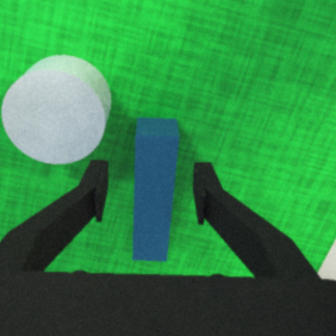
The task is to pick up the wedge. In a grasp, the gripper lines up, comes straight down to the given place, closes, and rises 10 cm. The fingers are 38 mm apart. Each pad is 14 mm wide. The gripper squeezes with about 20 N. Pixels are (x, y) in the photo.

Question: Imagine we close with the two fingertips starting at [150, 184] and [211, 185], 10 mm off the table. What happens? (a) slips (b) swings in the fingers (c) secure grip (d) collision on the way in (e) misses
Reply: d
